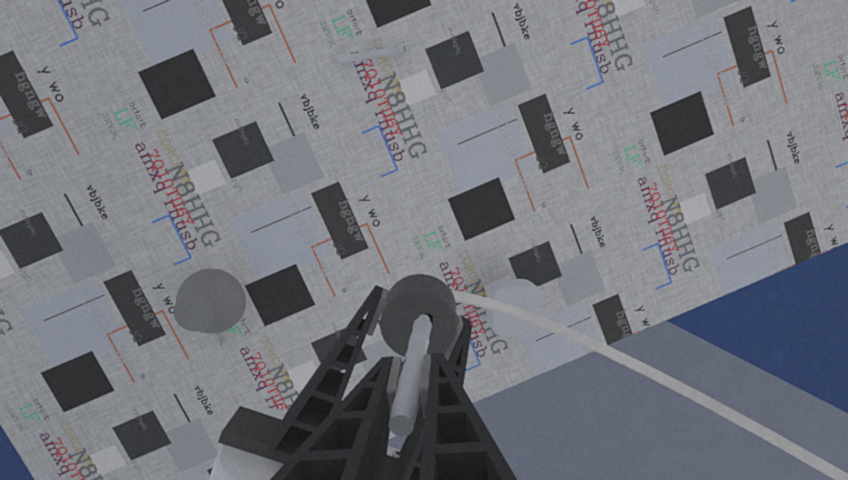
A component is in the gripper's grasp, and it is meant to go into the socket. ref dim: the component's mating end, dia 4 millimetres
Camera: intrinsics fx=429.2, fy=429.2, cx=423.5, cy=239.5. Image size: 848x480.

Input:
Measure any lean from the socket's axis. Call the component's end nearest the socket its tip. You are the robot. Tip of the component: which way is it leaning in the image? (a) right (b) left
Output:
a

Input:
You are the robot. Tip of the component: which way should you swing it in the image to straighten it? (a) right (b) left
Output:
b

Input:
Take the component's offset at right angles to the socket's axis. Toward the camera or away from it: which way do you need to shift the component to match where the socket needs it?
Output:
Away

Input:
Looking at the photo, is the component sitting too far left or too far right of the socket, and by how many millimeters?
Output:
Too far left, 1.3 mm

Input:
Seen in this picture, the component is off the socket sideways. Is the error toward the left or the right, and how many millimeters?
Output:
Toward the left, 1.3 mm

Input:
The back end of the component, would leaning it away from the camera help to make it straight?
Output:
Yes

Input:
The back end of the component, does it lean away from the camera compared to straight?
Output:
No

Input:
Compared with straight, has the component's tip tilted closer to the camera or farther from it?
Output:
Farther from the camera.
